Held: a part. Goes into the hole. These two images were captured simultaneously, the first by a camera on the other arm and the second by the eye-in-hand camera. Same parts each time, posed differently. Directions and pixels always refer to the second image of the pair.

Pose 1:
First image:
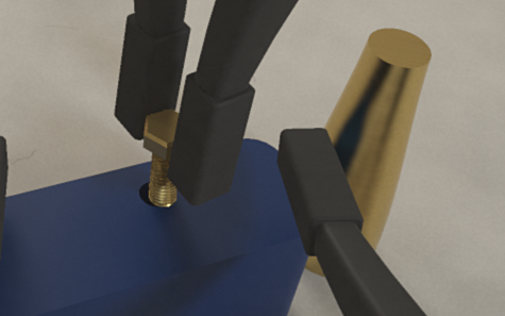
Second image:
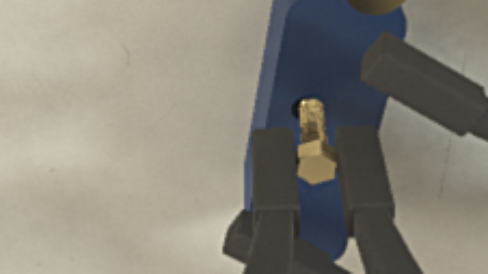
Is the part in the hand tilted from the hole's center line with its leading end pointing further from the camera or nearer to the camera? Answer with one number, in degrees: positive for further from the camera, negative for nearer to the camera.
-4.1

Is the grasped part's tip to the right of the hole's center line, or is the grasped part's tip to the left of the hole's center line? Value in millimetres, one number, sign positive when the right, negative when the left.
2

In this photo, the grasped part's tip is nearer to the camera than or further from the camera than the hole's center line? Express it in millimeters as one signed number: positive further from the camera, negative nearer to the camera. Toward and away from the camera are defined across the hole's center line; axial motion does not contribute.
-1
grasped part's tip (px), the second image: [311, 107]

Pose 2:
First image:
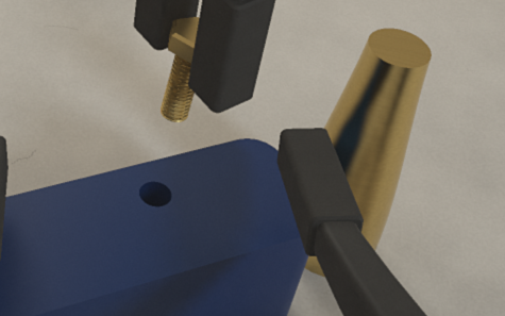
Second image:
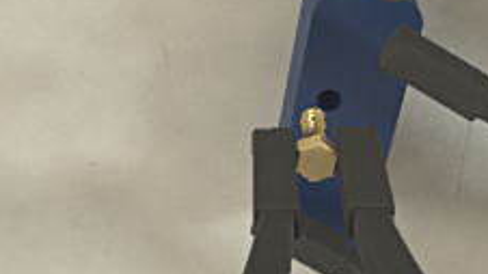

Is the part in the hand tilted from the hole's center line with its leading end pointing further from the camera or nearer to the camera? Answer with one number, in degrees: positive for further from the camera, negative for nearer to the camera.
5.2

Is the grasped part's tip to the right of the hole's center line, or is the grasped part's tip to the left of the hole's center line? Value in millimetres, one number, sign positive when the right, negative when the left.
-4

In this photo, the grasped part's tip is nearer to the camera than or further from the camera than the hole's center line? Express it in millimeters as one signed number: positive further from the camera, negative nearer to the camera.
-6
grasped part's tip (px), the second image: [313, 118]

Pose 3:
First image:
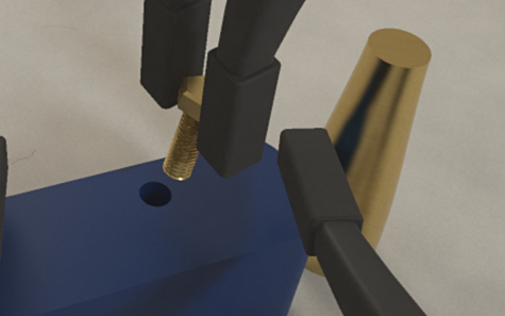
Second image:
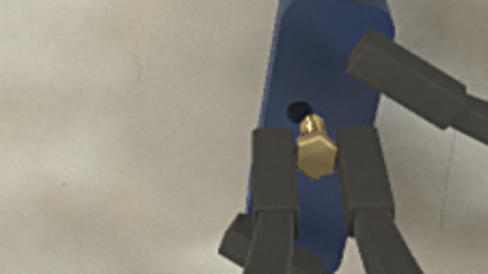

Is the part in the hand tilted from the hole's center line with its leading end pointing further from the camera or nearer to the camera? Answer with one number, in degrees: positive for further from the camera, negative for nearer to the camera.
9.7

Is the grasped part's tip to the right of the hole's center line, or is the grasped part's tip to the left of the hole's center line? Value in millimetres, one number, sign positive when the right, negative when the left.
3

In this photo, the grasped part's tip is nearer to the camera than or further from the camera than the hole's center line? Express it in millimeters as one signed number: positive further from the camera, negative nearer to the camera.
-1
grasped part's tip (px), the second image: [312, 125]

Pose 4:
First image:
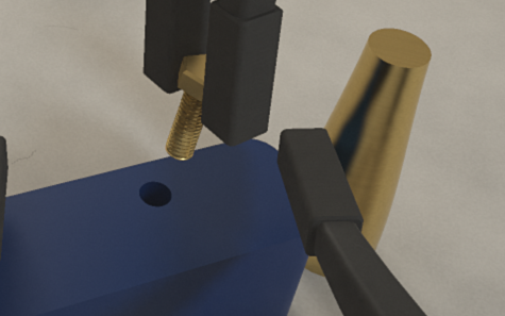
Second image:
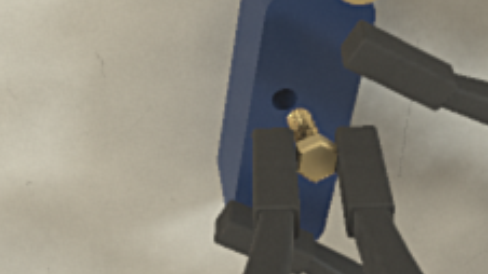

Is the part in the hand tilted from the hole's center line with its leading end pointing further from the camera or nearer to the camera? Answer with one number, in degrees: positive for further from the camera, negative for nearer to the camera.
8.1

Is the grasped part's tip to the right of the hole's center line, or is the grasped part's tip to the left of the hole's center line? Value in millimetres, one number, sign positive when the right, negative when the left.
2

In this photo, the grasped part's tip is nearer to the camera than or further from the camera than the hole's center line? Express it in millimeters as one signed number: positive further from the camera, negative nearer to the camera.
-2
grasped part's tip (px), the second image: [299, 118]

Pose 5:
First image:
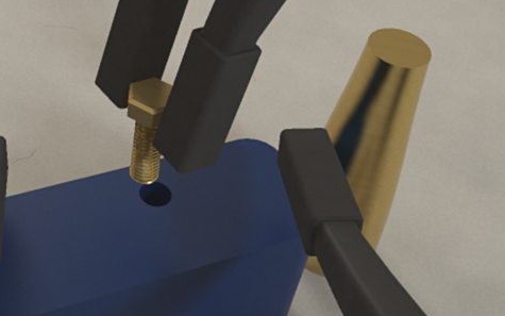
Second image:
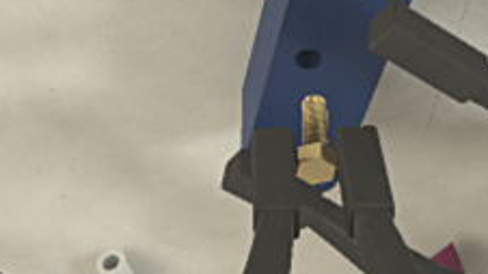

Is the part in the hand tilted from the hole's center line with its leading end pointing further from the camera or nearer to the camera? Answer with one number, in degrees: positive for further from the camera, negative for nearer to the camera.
0.4

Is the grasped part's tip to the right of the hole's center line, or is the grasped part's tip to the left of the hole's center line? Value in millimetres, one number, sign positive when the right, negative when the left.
1

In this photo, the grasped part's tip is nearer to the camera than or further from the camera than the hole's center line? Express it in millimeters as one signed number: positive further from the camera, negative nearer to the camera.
5
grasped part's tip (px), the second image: [314, 103]

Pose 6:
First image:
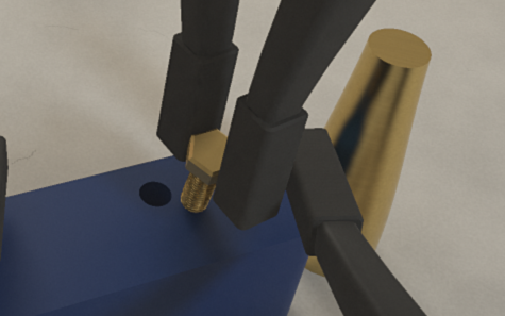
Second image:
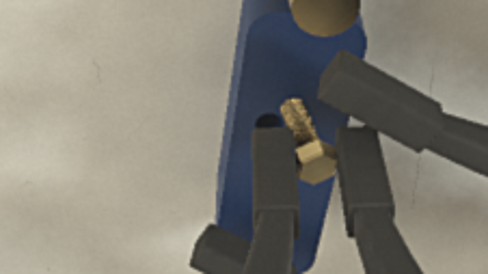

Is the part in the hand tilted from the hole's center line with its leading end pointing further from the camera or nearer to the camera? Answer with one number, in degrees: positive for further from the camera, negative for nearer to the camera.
-7.7

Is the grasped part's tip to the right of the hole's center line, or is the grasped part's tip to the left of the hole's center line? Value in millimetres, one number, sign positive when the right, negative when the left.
6

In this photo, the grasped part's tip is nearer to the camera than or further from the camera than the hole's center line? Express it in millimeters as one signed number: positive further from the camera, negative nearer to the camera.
-6
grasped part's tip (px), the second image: [291, 106]
